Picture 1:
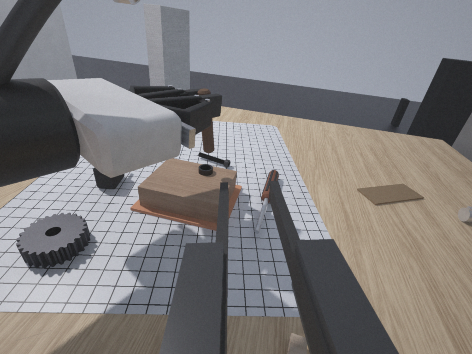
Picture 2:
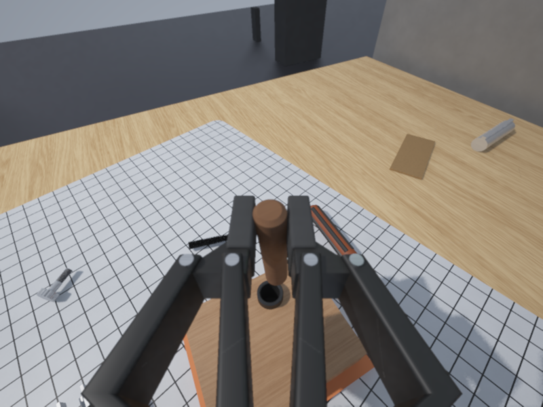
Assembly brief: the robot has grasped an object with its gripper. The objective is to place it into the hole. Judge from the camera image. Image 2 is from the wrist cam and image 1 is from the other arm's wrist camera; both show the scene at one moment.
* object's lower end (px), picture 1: (209, 151)
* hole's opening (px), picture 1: (205, 167)
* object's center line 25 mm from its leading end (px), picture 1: (207, 132)
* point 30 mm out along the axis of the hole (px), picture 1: (206, 145)
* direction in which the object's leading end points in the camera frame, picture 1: [0.01, 0.81, 0.58]
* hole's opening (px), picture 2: (270, 292)
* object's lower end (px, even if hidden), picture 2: (276, 275)
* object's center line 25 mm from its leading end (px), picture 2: (274, 259)
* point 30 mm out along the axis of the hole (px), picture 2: (268, 271)
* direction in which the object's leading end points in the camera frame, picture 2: [0.05, 0.58, 0.81]
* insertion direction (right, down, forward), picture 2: [0.02, 0.68, 0.74]
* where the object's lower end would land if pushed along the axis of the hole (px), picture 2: (276, 292)
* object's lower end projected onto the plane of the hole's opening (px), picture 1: (208, 168)

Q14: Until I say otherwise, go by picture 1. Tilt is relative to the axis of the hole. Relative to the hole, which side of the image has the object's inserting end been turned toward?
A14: Right

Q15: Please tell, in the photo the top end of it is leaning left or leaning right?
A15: left

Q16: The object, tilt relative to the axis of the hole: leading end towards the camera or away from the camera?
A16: away

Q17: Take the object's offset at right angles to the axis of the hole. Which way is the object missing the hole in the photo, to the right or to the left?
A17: It's missing it to the right.

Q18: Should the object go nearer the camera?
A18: No

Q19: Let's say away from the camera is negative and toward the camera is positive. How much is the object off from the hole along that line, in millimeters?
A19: +3.3 mm

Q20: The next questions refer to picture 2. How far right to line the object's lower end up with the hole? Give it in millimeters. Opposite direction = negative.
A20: -4.7

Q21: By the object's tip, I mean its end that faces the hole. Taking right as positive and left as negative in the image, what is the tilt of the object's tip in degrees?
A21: 2°

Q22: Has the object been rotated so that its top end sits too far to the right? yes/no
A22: no
